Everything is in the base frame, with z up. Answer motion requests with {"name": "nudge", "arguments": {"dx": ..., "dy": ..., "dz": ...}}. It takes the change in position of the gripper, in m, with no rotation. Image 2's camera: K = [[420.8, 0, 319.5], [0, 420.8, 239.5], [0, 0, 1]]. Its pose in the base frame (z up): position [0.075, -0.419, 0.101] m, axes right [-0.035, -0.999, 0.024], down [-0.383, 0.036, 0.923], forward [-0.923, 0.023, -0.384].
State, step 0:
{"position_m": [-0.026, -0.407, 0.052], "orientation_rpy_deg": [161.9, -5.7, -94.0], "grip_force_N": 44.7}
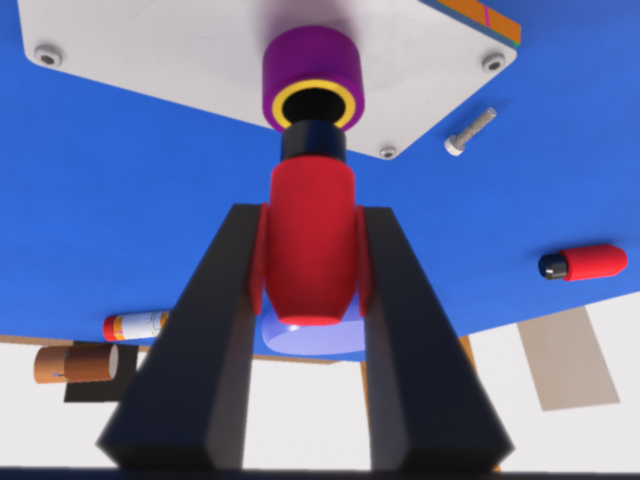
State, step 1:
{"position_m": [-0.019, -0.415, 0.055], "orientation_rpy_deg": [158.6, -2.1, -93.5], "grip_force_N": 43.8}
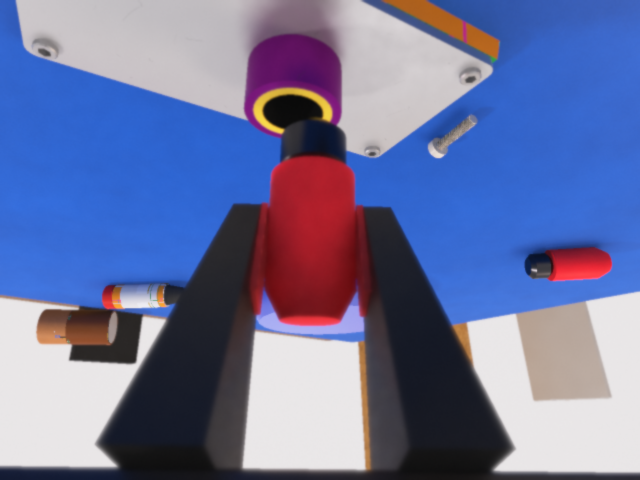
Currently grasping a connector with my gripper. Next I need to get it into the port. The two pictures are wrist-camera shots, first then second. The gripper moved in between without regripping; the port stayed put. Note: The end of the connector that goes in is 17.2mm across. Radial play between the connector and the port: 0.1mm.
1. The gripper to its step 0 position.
{"name": "nudge", "arguments": {"dx": -0.007, "dy": 0.008, "dz": -0.003}}
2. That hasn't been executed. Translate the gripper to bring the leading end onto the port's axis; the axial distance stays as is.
{"name": "nudge", "arguments": {"dx": -0.005, "dy": 0.006, "dz": -0.001}}
